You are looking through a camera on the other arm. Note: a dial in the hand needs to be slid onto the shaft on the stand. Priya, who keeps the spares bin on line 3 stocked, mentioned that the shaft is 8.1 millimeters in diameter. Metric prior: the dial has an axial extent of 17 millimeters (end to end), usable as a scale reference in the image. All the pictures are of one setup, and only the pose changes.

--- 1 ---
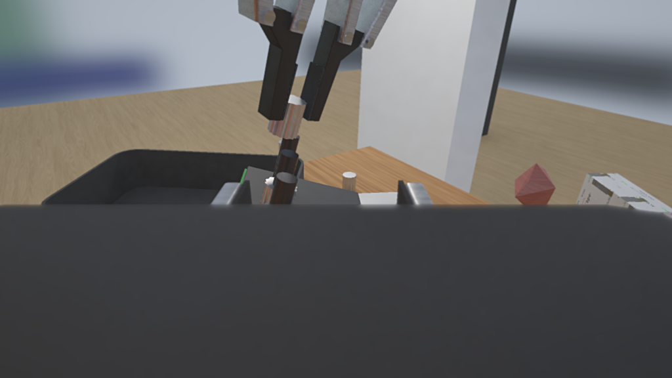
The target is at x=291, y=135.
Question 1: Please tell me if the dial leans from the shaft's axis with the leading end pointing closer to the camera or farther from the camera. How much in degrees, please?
farther, 1.0 degrees
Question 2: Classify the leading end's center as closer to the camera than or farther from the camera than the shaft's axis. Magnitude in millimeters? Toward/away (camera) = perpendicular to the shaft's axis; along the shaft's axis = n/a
closer, 1.0 mm
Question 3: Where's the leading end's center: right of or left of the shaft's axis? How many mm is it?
left, 4.7 mm

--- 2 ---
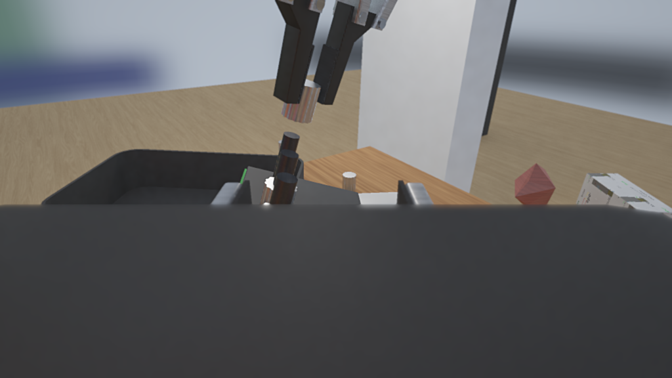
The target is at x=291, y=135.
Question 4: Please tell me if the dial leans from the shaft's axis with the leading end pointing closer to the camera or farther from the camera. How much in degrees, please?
0.0 degrees
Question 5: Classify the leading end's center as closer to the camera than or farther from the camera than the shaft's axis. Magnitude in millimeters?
0.0 mm
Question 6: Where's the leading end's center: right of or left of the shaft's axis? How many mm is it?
0.0 mm

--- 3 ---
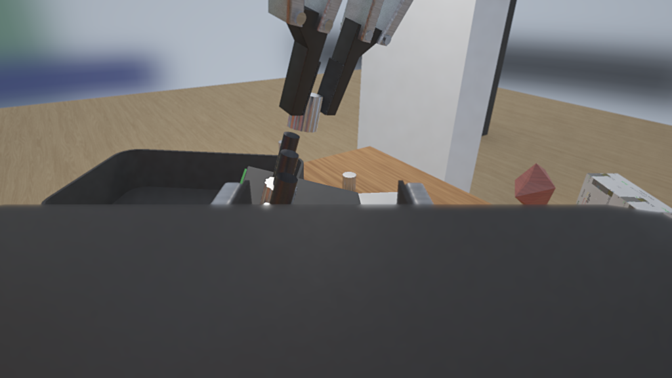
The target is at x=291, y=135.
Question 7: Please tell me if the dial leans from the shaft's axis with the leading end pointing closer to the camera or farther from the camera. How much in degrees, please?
closer, 5.9 degrees
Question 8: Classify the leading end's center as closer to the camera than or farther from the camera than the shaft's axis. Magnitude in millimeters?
farther, 4.0 mm
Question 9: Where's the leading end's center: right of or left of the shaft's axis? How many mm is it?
right, 3.8 mm

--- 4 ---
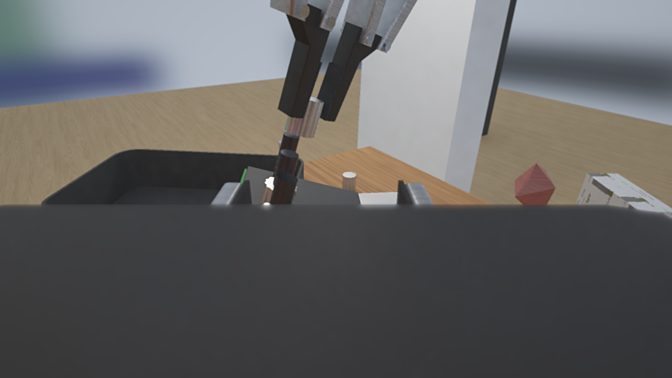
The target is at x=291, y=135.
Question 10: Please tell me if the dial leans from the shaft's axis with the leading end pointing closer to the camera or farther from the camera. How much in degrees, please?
closer, 6.4 degrees
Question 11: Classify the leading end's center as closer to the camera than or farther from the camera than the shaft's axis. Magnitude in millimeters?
closer, 2.7 mm
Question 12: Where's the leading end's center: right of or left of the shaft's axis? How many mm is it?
right, 3.3 mm

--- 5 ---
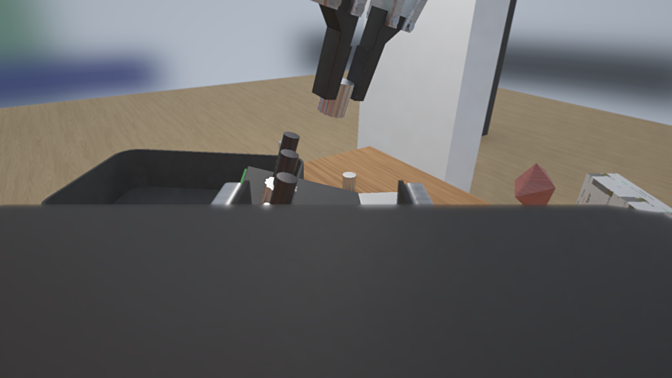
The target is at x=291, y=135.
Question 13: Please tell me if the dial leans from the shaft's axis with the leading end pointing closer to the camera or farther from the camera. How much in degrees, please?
farther, 2.3 degrees
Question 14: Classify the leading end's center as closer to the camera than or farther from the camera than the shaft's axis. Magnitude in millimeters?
farther, 16.4 mm
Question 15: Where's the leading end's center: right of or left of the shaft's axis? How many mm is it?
right, 15.7 mm

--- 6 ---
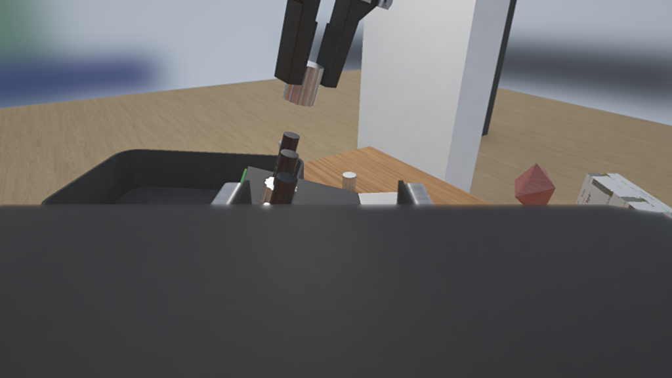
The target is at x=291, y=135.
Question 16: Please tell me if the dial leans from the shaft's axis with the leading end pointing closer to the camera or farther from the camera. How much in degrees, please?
0.0 degrees
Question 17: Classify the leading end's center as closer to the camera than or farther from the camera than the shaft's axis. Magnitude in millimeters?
closer, 4.6 mm
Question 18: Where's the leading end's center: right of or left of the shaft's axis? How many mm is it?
left, 1.1 mm

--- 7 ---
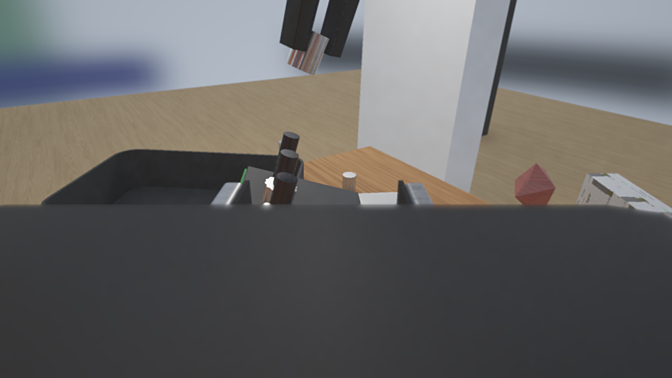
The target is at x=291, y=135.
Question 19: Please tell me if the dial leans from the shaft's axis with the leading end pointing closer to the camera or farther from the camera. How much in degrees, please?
closer, 5.2 degrees
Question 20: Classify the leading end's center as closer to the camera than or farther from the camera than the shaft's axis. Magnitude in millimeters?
farther, 4.1 mm
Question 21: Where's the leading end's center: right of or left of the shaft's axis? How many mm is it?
left, 4.1 mm

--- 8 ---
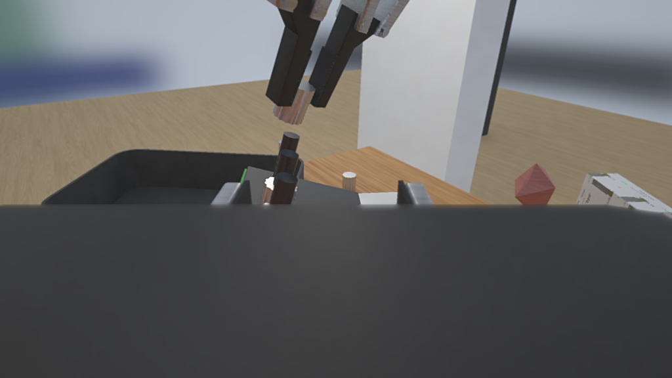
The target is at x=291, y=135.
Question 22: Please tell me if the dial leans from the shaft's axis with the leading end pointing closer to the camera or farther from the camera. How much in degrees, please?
farther, 6.0 degrees
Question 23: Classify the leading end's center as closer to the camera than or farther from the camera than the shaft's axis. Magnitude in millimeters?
closer, 1.7 mm
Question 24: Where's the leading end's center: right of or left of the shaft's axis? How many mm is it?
left, 4.1 mm
